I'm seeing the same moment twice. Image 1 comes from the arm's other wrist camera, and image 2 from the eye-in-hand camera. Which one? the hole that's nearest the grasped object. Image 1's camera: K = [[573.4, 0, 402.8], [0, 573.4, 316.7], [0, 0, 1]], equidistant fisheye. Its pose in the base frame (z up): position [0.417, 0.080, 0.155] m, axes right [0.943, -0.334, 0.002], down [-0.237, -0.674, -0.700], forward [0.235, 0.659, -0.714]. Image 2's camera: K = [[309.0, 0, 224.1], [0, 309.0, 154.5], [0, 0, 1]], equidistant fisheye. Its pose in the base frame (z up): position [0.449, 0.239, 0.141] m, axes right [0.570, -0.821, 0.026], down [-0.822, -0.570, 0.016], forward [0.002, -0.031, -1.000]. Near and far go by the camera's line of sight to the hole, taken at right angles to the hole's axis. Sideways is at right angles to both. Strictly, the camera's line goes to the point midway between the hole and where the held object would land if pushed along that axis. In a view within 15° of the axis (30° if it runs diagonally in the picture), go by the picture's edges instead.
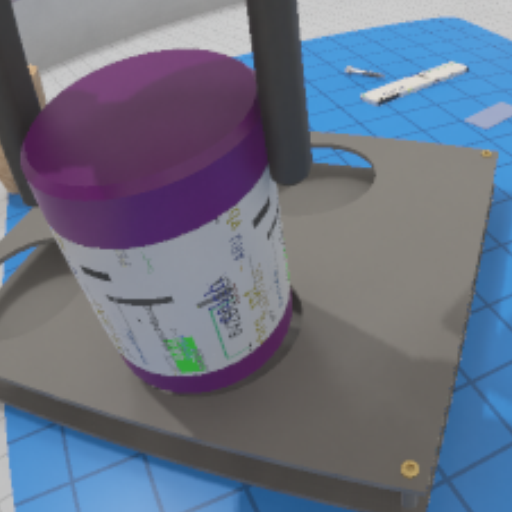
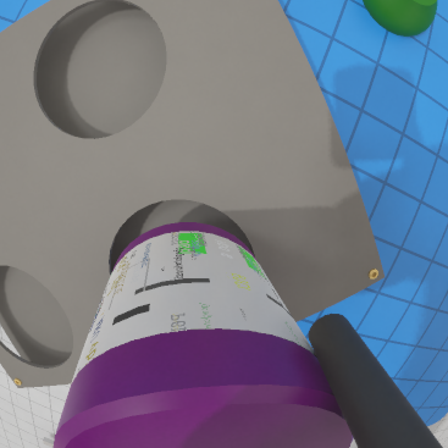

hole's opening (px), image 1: (212, 322)
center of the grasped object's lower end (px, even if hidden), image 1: (203, 315)
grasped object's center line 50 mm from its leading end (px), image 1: (163, 198)
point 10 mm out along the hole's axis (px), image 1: (205, 301)
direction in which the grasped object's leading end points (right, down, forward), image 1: [-0.06, 0.59, 0.80]
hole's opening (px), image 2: (180, 273)
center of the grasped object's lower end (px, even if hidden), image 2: (187, 291)
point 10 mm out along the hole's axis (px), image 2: (178, 283)
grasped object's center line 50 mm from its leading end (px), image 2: (197, 385)
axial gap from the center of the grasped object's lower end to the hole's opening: 9 mm
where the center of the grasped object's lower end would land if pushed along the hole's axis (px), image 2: (189, 282)
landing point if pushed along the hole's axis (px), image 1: (209, 333)
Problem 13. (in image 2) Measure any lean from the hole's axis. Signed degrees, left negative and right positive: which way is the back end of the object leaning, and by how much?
+8°
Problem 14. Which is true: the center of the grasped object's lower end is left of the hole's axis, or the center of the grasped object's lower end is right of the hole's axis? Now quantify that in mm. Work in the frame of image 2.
right, 4 mm
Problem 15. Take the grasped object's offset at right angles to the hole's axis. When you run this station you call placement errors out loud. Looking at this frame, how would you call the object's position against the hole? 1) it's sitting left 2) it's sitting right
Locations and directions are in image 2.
2
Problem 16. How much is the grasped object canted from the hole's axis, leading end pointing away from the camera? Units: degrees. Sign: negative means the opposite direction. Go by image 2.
-3
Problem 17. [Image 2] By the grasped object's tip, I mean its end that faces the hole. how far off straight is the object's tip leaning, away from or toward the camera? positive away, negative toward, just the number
-3°
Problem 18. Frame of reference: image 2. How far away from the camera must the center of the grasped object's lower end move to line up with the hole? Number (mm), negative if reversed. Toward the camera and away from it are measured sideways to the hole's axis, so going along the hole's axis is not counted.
-3
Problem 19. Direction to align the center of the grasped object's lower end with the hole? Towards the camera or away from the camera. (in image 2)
towards
